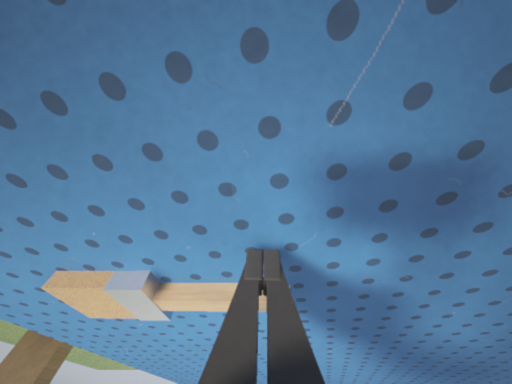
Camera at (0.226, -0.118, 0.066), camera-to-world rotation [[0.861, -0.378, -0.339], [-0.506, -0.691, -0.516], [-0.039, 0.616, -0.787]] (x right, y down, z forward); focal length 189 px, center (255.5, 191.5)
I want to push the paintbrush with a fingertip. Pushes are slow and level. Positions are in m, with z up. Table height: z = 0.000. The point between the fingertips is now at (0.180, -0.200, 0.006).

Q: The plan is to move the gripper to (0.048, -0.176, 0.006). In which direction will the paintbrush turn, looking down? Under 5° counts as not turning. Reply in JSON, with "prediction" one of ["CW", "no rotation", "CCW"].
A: {"prediction": "CCW"}

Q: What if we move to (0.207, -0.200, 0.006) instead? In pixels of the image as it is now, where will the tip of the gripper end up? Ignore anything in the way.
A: (310, 244)

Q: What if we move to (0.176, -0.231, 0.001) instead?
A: (280, 276)

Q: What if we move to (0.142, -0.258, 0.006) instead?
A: (256, 308)
